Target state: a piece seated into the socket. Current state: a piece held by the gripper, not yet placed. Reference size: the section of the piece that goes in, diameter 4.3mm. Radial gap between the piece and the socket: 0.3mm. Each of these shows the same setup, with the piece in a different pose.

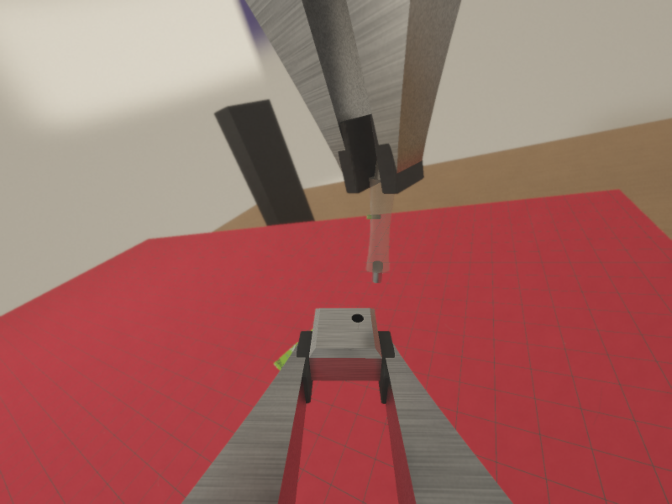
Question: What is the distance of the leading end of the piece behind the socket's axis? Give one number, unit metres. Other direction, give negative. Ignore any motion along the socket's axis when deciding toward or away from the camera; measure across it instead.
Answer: 0.0086
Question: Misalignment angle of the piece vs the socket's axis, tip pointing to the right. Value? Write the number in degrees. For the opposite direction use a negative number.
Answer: 0
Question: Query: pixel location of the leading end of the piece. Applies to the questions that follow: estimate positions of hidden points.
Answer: (376, 280)
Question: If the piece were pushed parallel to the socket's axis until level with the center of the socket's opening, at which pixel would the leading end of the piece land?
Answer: (375, 306)
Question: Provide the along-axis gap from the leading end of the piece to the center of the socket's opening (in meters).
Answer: 0.0143 m

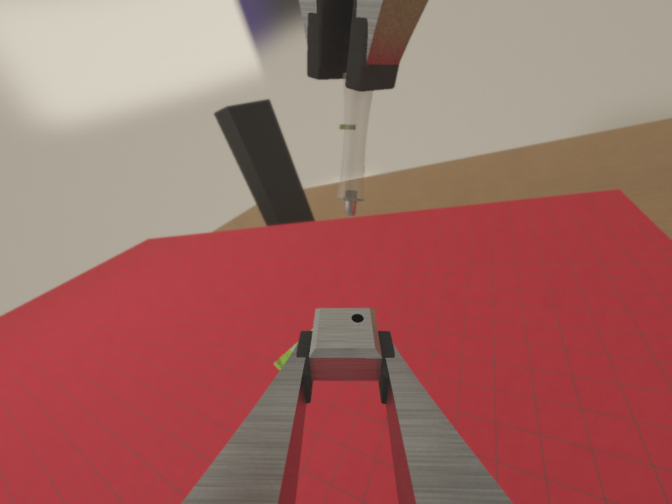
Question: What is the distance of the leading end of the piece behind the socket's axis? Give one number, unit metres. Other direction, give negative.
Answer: 0.0067
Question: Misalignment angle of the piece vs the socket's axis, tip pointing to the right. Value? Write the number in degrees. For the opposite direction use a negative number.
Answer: -4
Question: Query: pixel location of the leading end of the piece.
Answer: (349, 214)
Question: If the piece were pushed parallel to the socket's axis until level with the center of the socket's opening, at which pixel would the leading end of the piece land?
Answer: (349, 307)
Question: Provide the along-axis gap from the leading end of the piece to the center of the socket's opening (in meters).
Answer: 0.0447 m

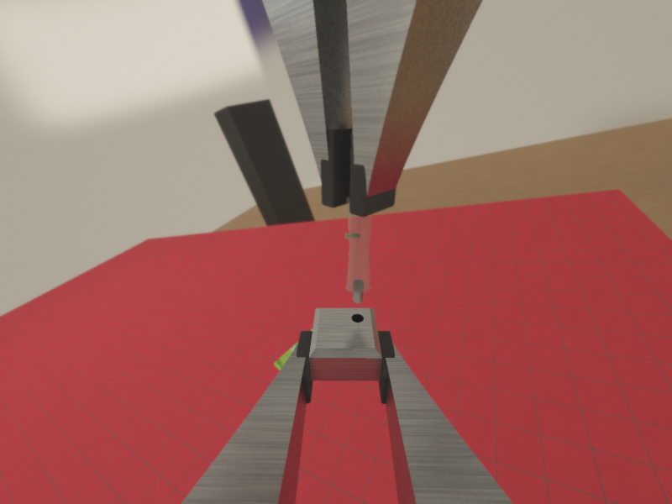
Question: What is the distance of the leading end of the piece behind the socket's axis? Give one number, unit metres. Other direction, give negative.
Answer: 0.0001
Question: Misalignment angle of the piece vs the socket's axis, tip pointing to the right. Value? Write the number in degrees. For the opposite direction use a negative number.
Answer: 0
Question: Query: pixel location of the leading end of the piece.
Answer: (358, 299)
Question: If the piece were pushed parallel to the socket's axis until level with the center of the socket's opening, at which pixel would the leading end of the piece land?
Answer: (357, 317)
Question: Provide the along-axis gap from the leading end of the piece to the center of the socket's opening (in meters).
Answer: 0.0101 m

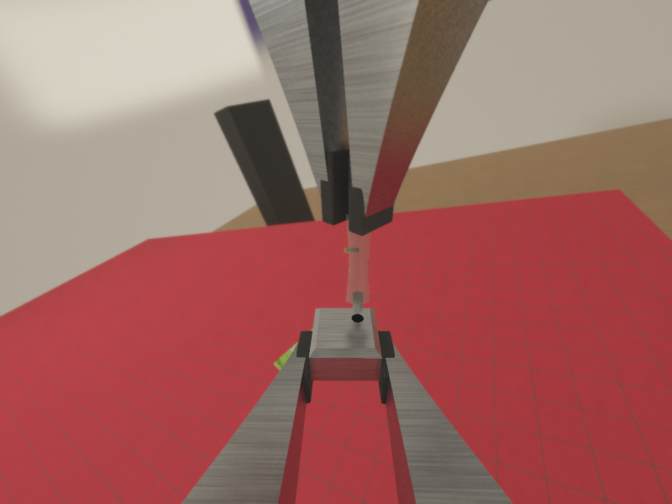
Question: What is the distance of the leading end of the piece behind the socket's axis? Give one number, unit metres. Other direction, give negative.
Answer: 0.0000
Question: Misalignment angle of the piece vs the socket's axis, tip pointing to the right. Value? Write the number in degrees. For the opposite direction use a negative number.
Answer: 0
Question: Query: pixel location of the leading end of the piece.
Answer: (357, 310)
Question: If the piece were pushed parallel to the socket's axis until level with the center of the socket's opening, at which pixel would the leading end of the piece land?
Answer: (357, 318)
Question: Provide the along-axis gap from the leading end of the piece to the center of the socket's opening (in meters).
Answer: 0.0043 m

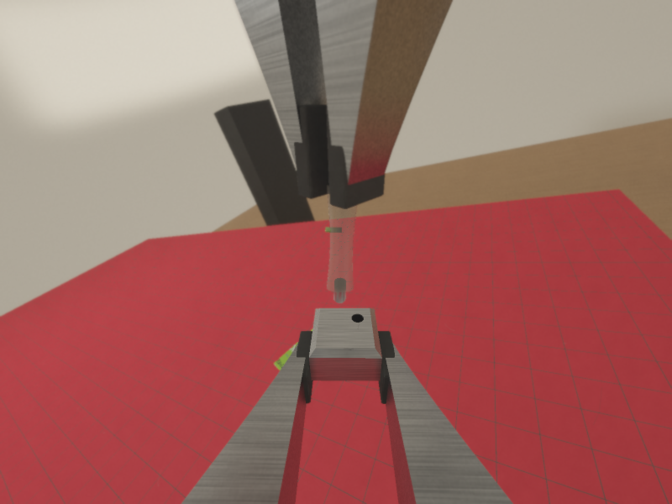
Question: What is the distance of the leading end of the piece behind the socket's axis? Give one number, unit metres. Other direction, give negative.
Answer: -0.0077
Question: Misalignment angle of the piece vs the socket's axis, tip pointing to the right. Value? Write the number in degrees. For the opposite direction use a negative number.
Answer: -2
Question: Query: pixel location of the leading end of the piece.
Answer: (339, 299)
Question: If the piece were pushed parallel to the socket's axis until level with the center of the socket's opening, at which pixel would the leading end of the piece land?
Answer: (340, 331)
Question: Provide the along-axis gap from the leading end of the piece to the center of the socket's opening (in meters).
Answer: 0.0164 m

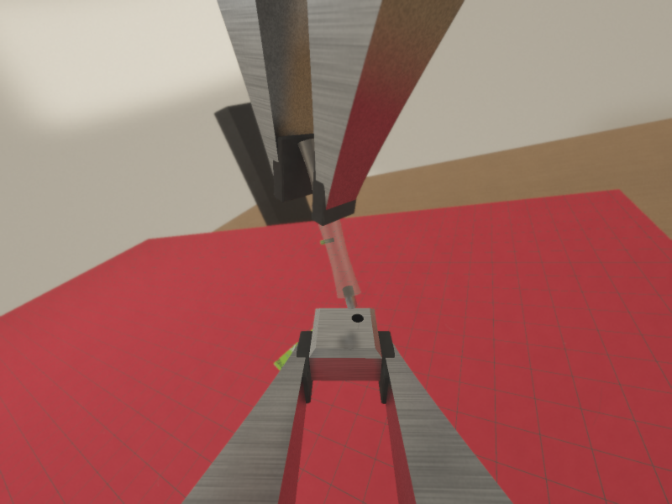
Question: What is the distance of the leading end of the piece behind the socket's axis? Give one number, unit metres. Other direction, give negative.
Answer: -0.0023
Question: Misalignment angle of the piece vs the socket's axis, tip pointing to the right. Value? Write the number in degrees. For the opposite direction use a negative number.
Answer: 15
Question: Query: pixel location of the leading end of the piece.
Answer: (352, 306)
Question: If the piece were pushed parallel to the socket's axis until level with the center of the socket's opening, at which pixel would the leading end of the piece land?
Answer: (352, 321)
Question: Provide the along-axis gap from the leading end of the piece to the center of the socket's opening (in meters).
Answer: 0.0082 m

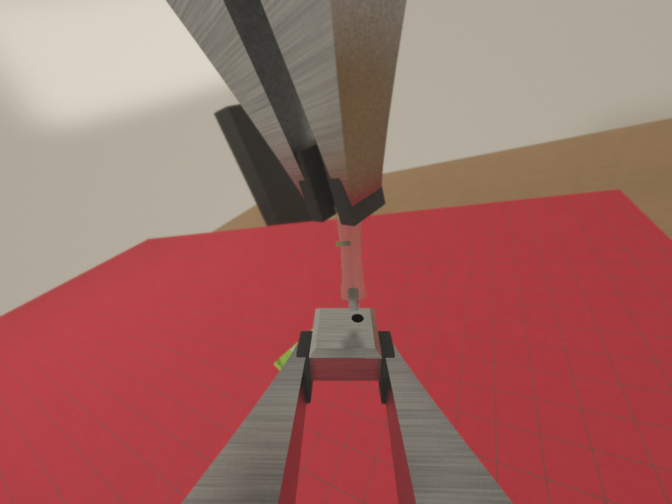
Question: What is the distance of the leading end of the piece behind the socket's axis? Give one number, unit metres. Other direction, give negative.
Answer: -0.0023
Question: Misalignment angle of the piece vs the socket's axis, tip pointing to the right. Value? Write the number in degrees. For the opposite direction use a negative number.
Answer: 3
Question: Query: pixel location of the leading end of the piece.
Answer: (354, 307)
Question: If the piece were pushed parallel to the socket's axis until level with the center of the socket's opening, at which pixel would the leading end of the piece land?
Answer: (354, 321)
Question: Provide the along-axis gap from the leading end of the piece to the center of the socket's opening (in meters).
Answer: 0.0076 m

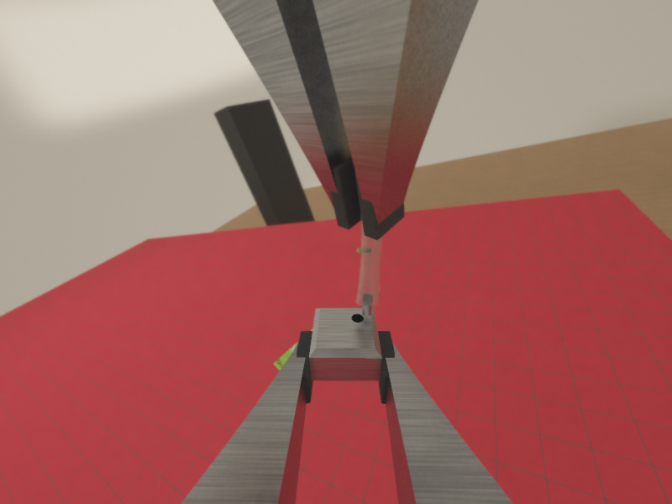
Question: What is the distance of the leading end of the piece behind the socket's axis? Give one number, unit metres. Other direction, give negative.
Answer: 0.0006
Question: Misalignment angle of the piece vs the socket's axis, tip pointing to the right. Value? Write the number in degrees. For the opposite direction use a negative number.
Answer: -1
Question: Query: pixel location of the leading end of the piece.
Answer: (366, 313)
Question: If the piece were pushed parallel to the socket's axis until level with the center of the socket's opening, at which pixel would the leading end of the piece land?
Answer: (366, 317)
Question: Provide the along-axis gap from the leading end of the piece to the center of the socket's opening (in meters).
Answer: 0.0024 m
